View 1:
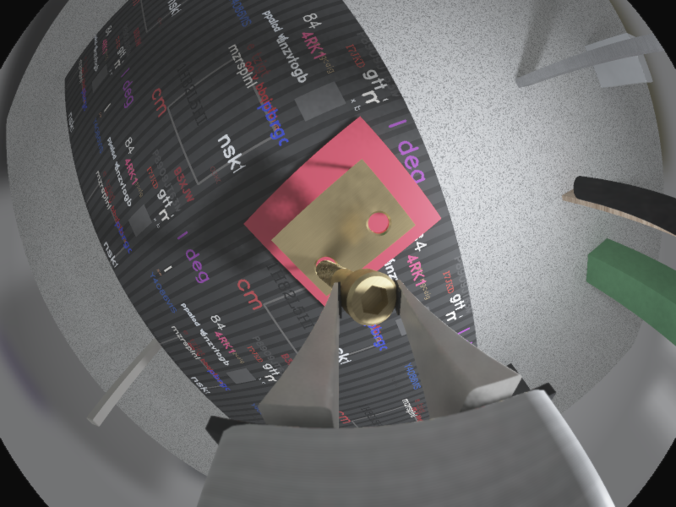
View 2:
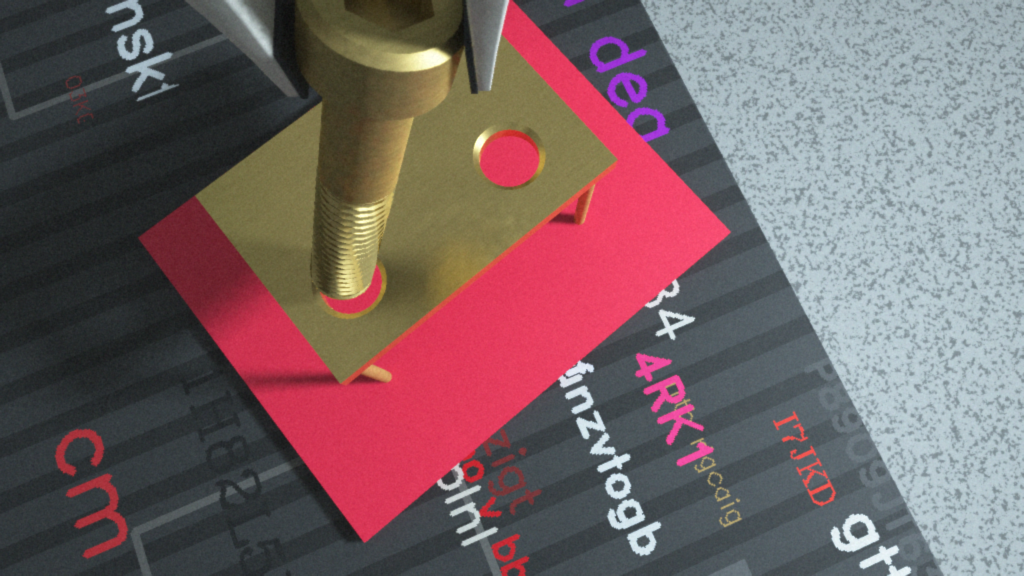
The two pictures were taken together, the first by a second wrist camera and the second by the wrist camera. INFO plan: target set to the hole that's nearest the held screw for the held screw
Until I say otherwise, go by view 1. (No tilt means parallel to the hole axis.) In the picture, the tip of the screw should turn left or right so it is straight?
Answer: right
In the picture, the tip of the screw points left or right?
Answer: left
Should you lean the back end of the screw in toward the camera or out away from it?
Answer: away
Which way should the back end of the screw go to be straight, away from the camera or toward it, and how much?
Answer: Away from the camera, 16 degrees.
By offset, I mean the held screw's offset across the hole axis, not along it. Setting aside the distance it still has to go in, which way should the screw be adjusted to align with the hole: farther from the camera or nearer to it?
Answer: Farther
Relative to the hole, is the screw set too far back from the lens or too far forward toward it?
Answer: Too far forward toward the lens, 0.8 mm.
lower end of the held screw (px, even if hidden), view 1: (325,269)
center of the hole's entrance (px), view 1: (326,267)
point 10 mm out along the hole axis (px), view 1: (325,271)
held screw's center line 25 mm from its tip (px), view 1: (331,273)
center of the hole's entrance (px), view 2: (349,281)
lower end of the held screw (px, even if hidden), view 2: (341,273)
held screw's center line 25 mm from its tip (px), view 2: (347,236)
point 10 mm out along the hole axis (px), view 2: (341,274)
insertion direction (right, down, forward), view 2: [0.01, 0.21, 0.98]
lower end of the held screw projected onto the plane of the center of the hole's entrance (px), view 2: (347,279)
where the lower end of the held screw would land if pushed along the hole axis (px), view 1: (325,266)
